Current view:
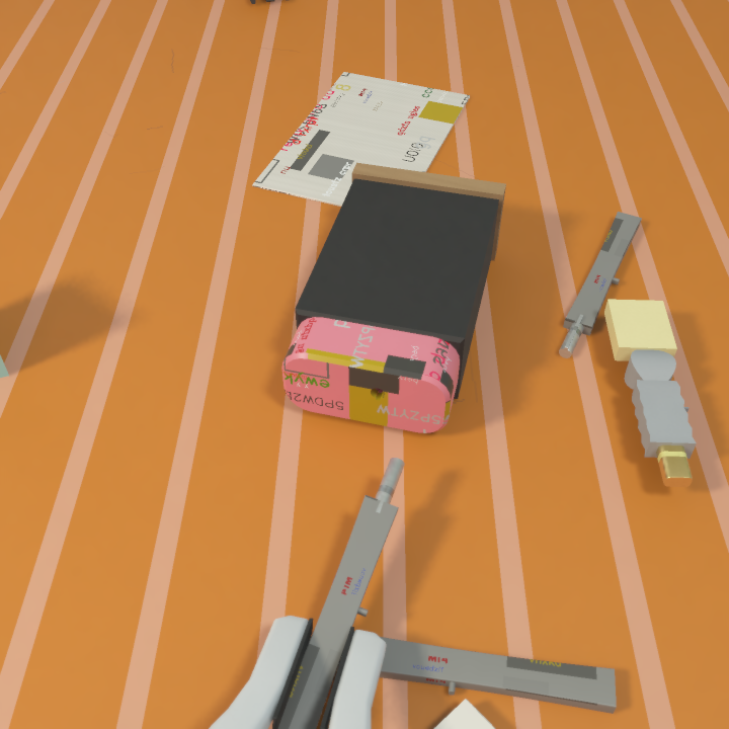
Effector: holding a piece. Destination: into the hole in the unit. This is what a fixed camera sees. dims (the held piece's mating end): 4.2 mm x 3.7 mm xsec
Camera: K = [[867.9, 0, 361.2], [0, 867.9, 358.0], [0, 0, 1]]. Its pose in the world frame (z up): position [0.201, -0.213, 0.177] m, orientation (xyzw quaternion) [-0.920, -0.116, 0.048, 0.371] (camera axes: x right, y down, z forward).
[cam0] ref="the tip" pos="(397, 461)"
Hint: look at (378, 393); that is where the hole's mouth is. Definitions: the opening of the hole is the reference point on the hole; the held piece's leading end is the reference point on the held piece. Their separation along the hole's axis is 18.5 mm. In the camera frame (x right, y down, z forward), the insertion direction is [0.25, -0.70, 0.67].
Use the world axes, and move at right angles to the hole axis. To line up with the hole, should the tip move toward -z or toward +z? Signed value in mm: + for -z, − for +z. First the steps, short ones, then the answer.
Move to the right ≈ -9.3 mm, along [0.99, 0.00, -0.17]
Move away from the viewer ≈ 0.2 mm, along [-0.17, 0.00, -0.99]
z: -9.3 × -0.17 + 0.2 × -0.99 = 1.4 mm
=> -1.4
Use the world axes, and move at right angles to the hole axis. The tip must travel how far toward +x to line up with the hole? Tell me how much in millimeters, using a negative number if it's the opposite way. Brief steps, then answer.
Move to the right ≈ -9.3 mm, along [0.99, 0.00, -0.17]
Move away from the viewer ≈ 0.2 mm, along [-0.17, 0.00, -0.99]
x: -9.3 × 0.99 + 0.2 × -0.17 = -9.2 mm
=> -9.2
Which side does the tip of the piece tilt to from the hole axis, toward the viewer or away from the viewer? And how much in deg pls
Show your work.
Tip at (397, 461)
50 mm back along its center line: (319, 663)
If it were straight, that would be at (341, 660)
The difference has a component of 12.6 px away from the viewer
At about 2.1 px/mm, that's 12.6 / 2.1 = 6.0 mm
Its tail end leans asin(6.0 / 50) = 7° that way, so its tip points toward the viewer
=> 7° toward
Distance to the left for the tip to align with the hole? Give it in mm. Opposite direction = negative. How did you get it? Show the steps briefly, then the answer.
Tip at (397, 461), hole at (378, 393)
Gap along the axis ≈ 18.5 mm
Pushed straight in, it lands at (413, 404)
Its miss has a component of 37.3 px to the right
Scale that way ≈ 4.01 px/mm
Offset = 37.3 / 4.01 = 9.3 mm
=> 9.3
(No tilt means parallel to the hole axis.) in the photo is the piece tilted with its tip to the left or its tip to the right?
right
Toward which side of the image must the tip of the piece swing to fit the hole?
Left
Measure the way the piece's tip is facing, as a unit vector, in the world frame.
[0.09, 0.99, 0.11]
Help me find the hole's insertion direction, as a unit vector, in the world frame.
[0.00, 1.00, 0.00]
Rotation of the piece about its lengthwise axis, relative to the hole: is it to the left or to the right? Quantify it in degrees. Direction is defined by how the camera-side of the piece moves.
9° right
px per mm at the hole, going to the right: 4.0
